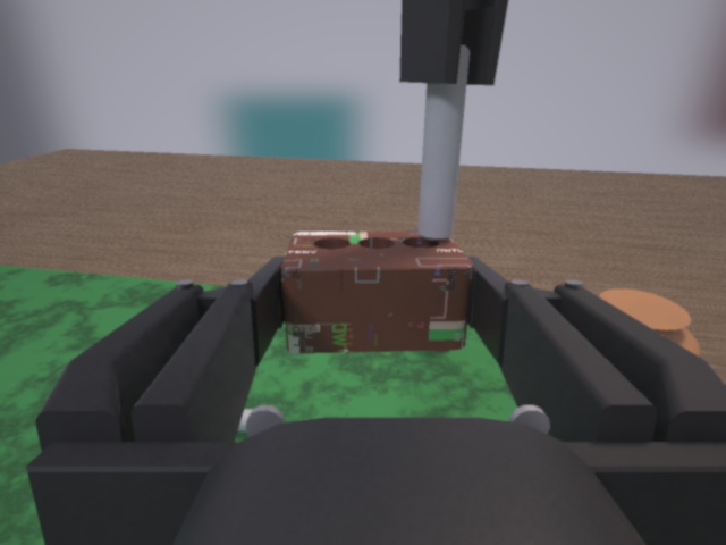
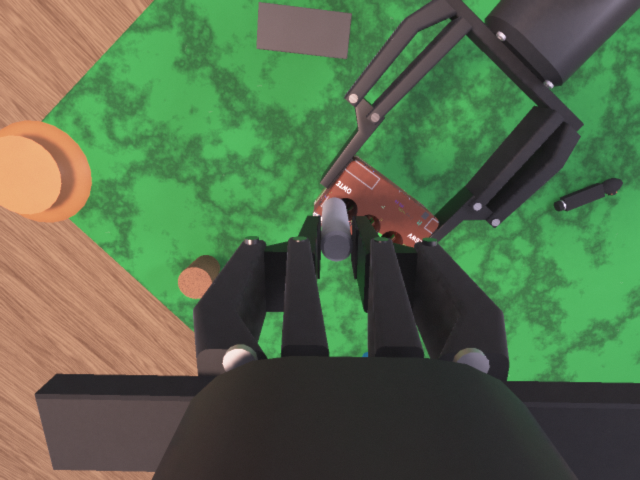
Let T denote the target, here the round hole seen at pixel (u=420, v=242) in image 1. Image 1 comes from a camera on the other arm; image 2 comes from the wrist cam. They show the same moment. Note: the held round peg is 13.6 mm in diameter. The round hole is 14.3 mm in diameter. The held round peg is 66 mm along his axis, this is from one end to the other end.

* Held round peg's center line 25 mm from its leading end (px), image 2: (334,220)
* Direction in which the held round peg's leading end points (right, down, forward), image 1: [-0.01, 0.93, 0.37]
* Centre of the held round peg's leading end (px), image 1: (435,236)
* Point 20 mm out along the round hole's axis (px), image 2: (347,219)
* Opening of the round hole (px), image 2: (345,209)
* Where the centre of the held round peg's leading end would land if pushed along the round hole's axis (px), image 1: (434,240)
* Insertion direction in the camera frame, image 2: [0.02, -0.33, 0.94]
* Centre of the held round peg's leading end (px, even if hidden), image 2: (334,208)
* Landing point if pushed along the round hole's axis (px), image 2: (334,207)
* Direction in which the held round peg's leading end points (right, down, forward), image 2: [0.02, -0.32, 0.95]

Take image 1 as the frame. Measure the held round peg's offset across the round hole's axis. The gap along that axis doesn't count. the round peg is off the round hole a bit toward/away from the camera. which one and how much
away, 4.1 mm
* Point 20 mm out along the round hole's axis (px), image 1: (423,190)
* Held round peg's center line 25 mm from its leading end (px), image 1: (439,171)
